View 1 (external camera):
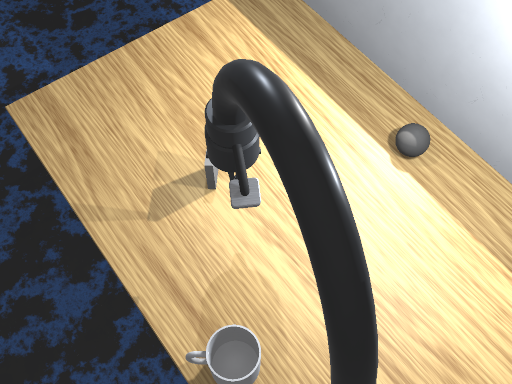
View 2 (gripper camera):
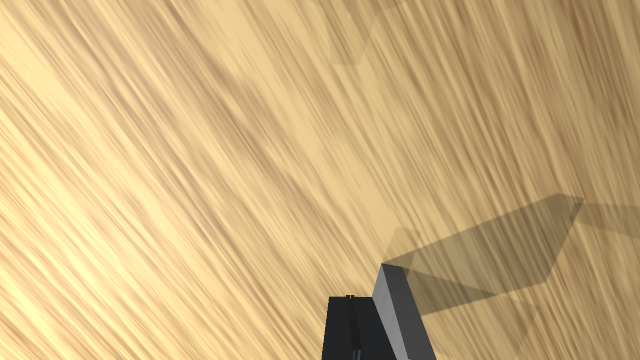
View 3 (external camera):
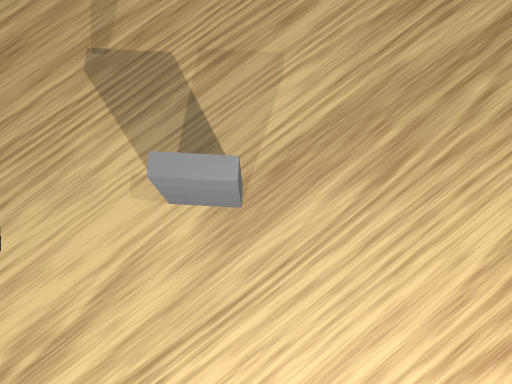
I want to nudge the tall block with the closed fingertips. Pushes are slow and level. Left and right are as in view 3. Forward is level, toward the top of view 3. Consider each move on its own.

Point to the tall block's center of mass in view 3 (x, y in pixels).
(200, 182)

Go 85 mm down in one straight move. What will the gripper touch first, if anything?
Nothing

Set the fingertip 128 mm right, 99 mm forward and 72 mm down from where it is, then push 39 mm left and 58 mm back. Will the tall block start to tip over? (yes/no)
yes
